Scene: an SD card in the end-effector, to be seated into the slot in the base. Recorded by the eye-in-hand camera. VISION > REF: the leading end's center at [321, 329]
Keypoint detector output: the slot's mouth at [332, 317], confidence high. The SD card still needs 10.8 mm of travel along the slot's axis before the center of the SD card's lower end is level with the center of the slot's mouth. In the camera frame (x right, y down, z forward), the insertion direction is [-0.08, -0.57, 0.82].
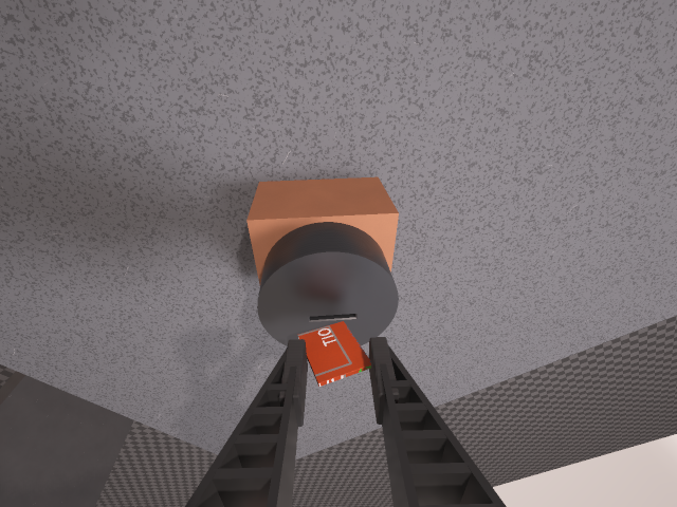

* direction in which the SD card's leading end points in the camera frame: [-0.36, -0.37, 0.86]
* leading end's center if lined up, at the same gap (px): [334, 333]
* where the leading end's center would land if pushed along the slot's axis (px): [320, 313]
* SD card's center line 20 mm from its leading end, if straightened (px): [323, 364]
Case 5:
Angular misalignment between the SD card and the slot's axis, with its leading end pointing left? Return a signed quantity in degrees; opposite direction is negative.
16.9
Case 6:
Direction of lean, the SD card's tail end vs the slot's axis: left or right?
right
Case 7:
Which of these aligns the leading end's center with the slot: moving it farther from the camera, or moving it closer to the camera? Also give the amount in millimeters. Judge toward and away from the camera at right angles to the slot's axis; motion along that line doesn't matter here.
4.4 mm farther
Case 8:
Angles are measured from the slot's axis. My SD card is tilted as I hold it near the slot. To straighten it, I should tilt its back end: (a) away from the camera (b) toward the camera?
a
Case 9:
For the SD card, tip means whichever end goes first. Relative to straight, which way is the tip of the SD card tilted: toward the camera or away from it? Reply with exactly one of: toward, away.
away
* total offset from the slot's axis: 7.8 mm
